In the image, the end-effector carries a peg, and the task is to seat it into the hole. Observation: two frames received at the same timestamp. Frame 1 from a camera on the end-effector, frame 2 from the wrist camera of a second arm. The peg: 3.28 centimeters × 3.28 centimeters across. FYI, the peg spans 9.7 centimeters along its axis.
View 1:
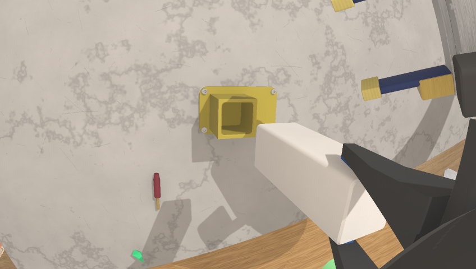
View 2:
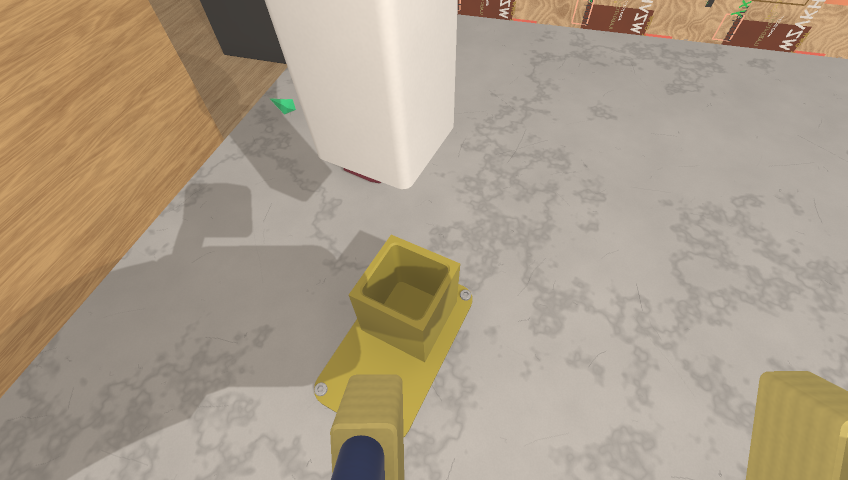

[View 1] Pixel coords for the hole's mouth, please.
(237, 118)

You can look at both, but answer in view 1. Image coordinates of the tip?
(275, 144)

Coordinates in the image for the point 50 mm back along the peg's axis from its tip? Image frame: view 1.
(314, 170)

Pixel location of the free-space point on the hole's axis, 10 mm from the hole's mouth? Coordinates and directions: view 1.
(240, 121)

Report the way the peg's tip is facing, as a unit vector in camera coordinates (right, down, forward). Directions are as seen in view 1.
[-0.33, -0.27, 0.91]

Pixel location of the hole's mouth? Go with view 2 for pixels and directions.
(405, 278)

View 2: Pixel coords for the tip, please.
(387, 141)

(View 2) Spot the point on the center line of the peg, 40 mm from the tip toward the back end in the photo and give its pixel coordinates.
(368, 11)

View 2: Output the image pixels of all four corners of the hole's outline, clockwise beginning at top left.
(393, 242), (450, 266), (419, 320), (359, 291)

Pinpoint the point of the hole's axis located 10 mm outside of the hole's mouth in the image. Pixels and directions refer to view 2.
(404, 268)

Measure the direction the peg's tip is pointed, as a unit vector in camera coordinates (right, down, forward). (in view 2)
[0.04, 0.56, 0.83]

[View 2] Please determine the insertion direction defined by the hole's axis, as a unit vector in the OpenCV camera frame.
[0.02, 0.58, 0.81]

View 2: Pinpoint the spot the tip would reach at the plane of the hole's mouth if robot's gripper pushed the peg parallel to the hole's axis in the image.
(404, 280)

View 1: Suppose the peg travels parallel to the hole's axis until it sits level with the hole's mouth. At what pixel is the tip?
(238, 118)

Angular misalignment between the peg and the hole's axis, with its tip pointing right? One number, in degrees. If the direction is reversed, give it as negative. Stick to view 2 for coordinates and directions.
1.0

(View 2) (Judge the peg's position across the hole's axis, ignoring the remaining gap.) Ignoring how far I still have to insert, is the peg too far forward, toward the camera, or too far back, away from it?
It's too far forward.

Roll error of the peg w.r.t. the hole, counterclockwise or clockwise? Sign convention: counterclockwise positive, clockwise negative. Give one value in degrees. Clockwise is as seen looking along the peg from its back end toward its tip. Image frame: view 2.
0.0

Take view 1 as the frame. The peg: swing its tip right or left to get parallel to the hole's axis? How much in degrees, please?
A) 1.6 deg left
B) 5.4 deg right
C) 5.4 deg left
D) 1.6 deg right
D
